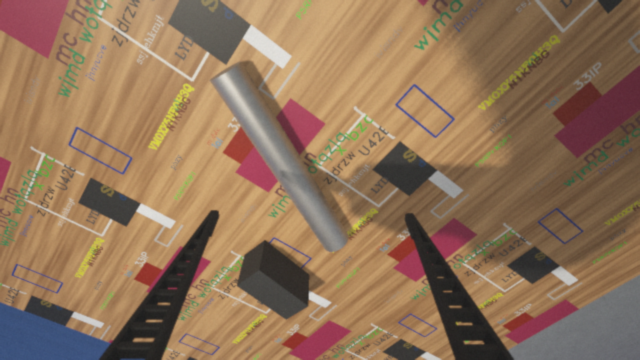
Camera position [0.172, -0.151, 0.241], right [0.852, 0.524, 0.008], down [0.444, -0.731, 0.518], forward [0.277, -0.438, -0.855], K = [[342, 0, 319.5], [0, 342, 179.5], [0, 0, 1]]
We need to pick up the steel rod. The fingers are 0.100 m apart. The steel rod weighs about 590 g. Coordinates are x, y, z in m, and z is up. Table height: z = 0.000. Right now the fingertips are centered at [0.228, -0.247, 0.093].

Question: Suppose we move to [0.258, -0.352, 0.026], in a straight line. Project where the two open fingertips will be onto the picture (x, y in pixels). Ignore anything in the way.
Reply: [222, 263] and [338, 265]

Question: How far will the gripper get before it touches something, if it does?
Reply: All the way
